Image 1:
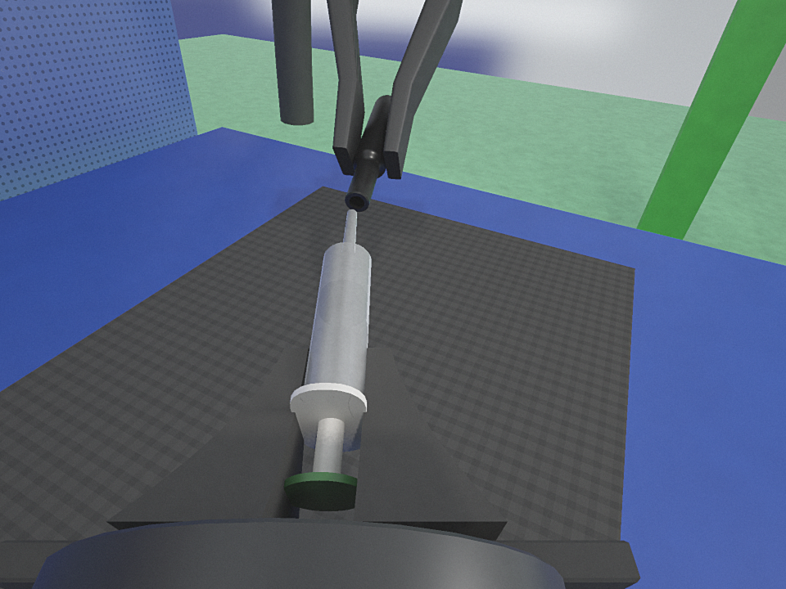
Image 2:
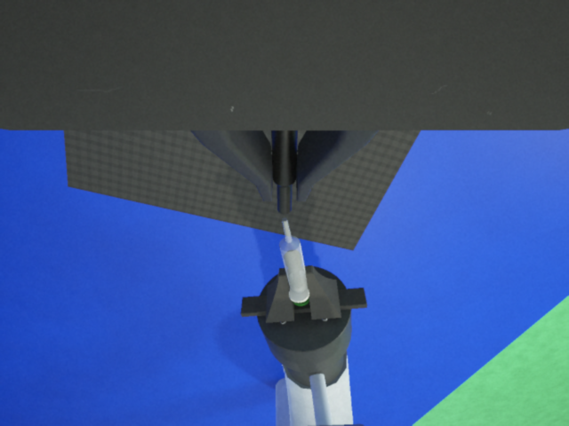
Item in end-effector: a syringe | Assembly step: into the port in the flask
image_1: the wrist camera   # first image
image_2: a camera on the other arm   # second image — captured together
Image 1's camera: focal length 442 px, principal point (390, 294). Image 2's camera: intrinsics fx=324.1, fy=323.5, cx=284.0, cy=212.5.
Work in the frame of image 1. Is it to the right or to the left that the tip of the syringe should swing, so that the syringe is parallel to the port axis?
right
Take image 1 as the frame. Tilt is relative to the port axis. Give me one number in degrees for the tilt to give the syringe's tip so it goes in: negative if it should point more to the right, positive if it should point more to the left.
-8°
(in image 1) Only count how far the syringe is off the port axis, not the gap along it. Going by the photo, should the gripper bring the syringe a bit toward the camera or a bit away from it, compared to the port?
A bit away from the camera, 1.1 mm.
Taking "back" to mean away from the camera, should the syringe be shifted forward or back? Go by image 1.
back
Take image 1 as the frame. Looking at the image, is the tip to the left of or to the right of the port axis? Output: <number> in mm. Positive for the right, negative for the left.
-0.3
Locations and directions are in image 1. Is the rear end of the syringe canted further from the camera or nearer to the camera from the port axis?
nearer
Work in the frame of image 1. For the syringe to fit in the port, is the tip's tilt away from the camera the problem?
Yes
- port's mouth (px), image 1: (356, 202)
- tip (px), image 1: (352, 213)
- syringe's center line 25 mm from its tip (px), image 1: (347, 264)
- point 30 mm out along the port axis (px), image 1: (336, 262)
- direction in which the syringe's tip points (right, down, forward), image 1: [0.00, -0.73, 0.69]
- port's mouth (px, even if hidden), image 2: (284, 209)
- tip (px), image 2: (284, 219)
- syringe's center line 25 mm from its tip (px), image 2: (290, 245)
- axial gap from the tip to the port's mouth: 7.6 mm
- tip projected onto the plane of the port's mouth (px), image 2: (284, 211)
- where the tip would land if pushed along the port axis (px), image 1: (356, 199)
